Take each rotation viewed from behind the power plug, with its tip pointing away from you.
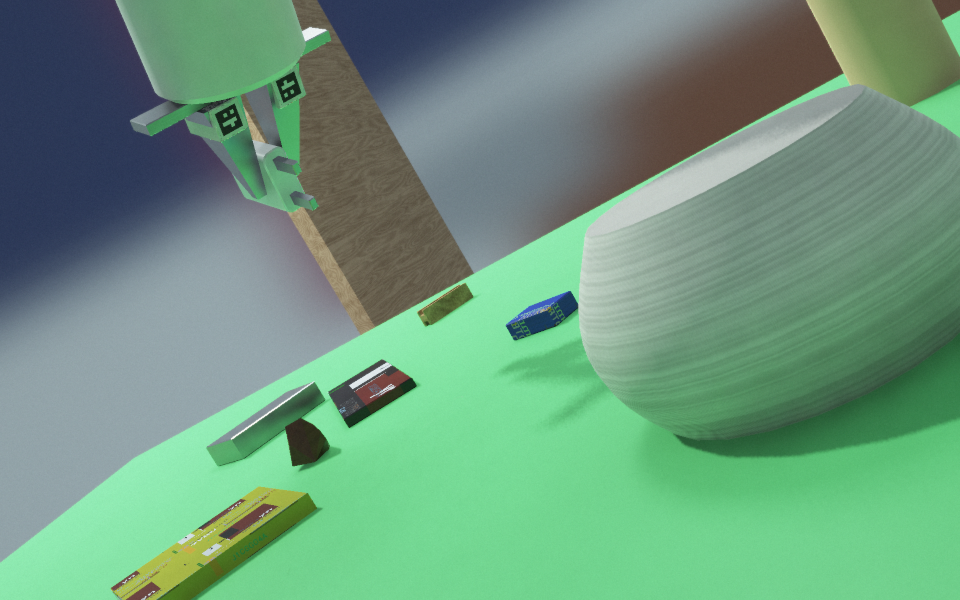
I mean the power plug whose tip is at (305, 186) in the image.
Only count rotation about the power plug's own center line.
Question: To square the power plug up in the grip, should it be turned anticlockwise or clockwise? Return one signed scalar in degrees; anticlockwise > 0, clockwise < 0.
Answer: 5
